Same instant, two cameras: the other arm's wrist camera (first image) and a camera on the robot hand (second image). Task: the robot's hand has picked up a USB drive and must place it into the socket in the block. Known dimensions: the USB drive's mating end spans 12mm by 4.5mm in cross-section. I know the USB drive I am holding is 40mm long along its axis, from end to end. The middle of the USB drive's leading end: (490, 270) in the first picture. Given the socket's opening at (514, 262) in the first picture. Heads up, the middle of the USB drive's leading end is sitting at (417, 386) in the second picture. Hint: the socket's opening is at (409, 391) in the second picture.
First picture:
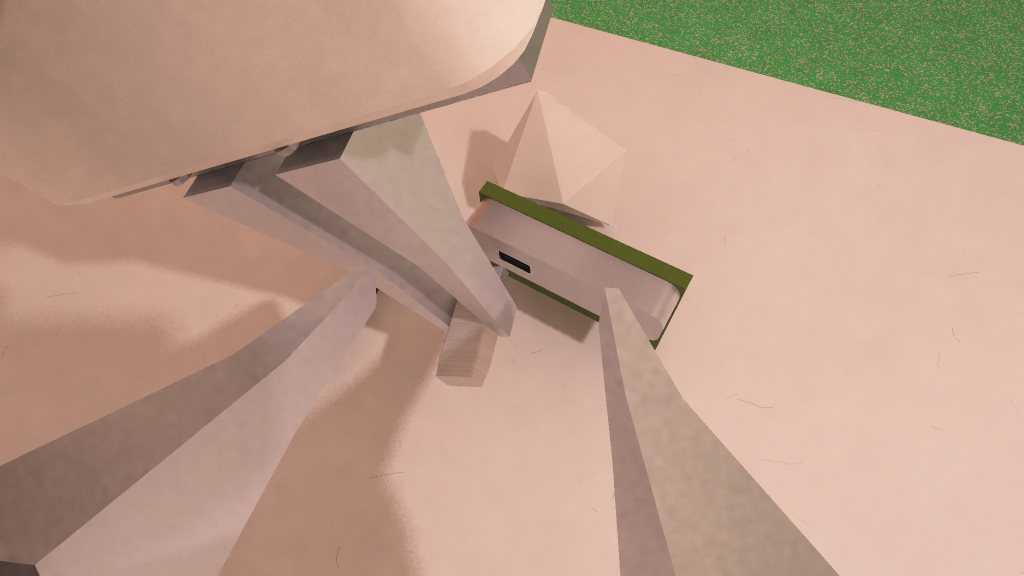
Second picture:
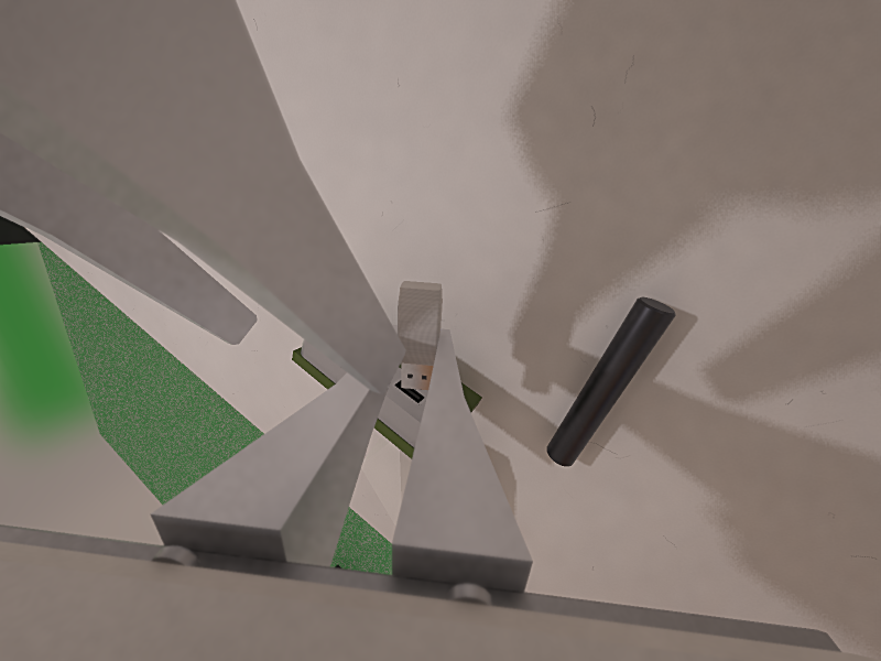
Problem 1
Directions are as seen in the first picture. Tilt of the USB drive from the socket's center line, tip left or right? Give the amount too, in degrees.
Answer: 17° left
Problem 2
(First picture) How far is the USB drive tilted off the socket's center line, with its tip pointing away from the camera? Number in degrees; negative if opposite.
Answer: 8
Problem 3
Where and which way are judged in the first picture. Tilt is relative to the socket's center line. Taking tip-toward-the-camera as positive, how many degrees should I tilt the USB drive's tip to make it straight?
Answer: 8 degrees
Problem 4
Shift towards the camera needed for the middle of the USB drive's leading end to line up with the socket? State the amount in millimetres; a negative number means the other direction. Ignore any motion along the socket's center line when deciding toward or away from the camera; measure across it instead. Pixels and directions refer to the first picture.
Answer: -2.8
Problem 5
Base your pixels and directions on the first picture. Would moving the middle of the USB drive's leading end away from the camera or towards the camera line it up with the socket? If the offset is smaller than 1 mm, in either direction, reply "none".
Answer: Away
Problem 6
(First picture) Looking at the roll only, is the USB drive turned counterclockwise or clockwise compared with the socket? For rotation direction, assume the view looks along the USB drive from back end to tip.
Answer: Counterclockwise
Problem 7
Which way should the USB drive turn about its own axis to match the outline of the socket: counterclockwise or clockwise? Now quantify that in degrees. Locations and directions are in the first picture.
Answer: 26° clockwise
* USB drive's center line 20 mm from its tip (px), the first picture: (475, 322)
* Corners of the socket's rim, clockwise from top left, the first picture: (498, 250), (530, 266), (530, 273), (499, 258)
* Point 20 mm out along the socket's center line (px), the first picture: (483, 306)
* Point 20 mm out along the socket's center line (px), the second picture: (425, 354)
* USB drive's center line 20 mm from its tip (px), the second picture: (419, 339)
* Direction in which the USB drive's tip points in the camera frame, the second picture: [-0.06, 0.90, 0.43]
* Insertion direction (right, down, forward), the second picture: [-0.34, 0.78, 0.53]
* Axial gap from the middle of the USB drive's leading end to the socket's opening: 8.8 mm
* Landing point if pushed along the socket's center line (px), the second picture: (410, 401)
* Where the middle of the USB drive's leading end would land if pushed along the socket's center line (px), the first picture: (504, 251)
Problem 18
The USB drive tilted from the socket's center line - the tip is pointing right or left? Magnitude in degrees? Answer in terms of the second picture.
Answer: 18° right
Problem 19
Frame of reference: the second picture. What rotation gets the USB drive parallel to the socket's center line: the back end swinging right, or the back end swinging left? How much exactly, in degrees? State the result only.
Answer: 18° right
